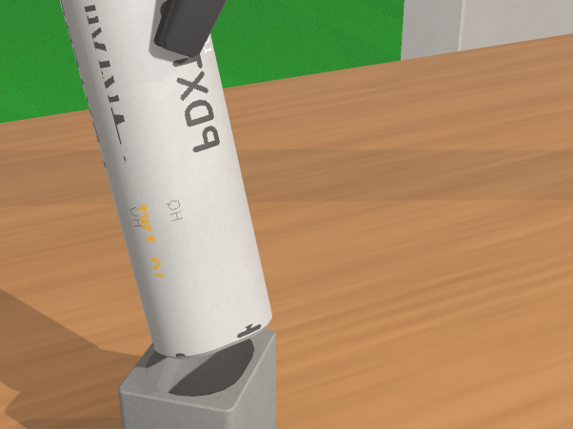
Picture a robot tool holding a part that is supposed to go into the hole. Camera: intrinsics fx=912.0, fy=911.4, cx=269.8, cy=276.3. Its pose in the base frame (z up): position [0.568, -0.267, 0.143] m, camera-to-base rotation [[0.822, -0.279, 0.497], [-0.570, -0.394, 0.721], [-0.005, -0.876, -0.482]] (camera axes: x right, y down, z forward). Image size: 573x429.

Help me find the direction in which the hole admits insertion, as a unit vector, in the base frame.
[0.00, 0.00, -1.00]

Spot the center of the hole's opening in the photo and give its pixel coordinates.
[200, 358]

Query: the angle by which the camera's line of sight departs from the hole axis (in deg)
56

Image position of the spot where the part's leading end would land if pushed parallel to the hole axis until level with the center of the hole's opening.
[215, 364]

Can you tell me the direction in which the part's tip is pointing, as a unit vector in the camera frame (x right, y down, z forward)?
[0.20, 0.92, 0.33]

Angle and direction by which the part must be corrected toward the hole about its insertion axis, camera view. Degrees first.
43° counterclockwise

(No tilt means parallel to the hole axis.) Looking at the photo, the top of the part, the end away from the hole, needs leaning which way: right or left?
right

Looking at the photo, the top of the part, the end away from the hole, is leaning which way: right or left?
left

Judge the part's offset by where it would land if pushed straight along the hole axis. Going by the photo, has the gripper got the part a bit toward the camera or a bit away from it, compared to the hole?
A bit toward the camera, 2.6 mm.

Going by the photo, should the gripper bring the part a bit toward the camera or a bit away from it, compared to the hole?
A bit away from the camera, 2.6 mm.

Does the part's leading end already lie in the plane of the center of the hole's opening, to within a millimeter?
no

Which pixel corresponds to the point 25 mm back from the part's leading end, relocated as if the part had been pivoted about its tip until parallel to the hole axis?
[210, 229]

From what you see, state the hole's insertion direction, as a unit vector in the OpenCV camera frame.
[0.01, 0.88, 0.48]

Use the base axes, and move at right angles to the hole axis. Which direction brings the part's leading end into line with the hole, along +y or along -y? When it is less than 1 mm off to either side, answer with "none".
+y

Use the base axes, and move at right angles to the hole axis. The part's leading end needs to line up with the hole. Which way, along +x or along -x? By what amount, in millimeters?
1.5 mm -x

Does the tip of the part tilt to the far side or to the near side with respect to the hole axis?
near side

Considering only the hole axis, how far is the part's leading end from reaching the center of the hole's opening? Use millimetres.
7.7 mm

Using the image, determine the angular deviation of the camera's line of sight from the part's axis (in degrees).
68

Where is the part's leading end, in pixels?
[214, 334]
